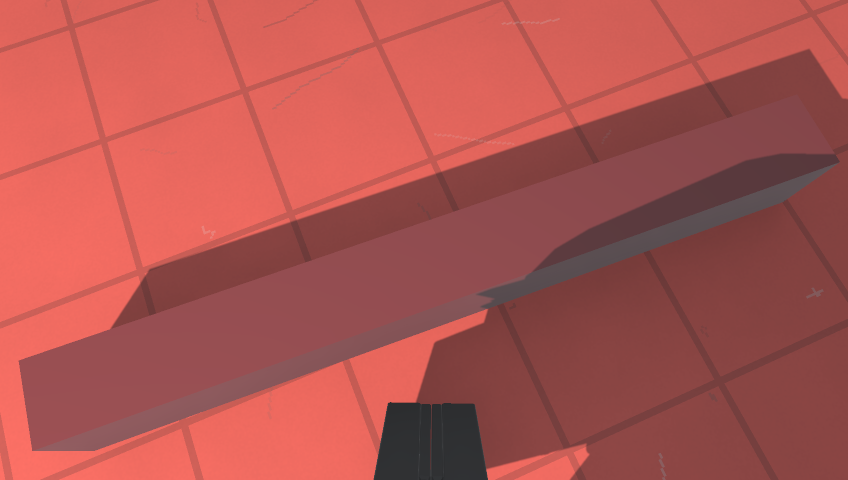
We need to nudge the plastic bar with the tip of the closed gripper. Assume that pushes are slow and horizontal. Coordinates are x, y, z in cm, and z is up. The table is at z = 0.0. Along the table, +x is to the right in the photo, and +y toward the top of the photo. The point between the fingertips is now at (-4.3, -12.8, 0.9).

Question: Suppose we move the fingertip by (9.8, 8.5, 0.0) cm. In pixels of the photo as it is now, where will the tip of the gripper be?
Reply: (785, 118)

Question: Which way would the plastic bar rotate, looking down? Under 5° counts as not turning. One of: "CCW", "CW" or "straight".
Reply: CCW
